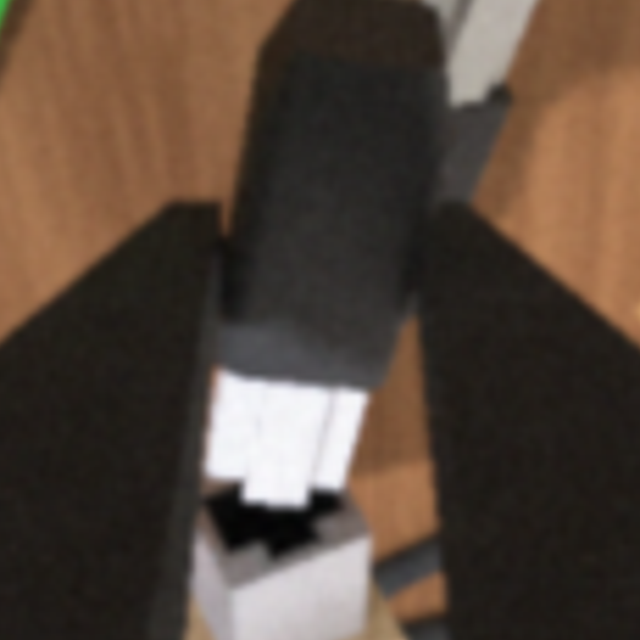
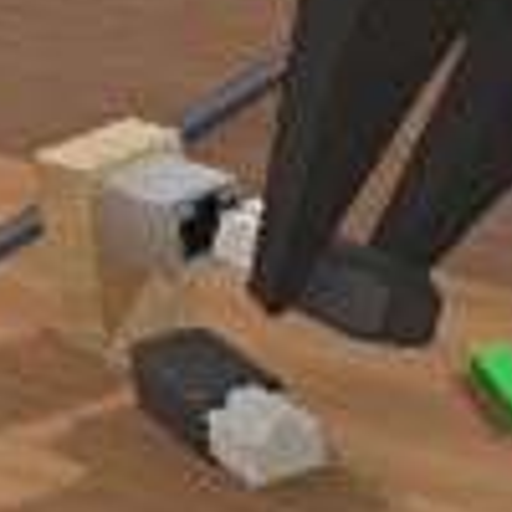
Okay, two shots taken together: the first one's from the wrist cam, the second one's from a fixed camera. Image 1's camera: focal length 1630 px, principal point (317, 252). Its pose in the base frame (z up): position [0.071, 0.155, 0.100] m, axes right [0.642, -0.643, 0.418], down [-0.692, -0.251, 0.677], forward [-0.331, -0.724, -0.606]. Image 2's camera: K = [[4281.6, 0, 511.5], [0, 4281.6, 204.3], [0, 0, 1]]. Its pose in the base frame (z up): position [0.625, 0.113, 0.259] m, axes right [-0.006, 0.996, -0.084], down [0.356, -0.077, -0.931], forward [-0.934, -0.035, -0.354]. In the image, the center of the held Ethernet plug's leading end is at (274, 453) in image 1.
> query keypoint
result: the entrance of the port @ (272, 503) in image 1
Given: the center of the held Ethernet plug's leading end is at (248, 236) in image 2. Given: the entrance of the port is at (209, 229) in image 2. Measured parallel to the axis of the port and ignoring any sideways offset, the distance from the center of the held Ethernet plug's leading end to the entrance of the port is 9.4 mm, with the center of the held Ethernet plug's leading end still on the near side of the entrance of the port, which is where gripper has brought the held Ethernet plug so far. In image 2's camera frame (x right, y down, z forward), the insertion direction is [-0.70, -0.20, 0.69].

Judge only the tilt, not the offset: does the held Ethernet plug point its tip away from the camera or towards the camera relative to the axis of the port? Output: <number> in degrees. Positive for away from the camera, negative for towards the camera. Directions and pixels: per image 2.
9
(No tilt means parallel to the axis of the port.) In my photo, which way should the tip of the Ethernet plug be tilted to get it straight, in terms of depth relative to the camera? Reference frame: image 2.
Toward the camera
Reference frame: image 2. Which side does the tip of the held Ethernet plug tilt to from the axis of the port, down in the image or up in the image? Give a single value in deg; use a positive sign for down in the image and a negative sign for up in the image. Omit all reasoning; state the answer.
-5
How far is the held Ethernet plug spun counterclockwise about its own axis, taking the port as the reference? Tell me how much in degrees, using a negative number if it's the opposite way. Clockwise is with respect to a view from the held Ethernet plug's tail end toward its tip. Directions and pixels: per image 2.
-25
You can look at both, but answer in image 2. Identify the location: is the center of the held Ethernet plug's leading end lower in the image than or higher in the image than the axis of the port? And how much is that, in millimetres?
higher, 0.8 mm
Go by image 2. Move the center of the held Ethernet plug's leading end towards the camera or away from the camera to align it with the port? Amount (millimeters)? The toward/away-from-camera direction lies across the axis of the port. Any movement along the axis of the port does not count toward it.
away, 0.5 mm
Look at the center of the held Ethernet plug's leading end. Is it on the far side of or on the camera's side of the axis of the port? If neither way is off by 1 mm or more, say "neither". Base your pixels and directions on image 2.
neither
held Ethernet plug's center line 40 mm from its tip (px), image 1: (353, 98)
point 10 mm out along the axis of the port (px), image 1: (270, 440)
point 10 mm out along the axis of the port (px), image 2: (251, 243)
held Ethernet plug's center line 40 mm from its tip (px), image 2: (388, 306)
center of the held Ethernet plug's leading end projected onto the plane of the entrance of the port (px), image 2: (209, 224)
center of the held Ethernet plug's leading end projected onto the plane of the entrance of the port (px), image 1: (275, 511)
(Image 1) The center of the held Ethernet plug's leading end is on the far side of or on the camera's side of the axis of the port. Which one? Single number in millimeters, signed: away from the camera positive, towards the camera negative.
-0.9
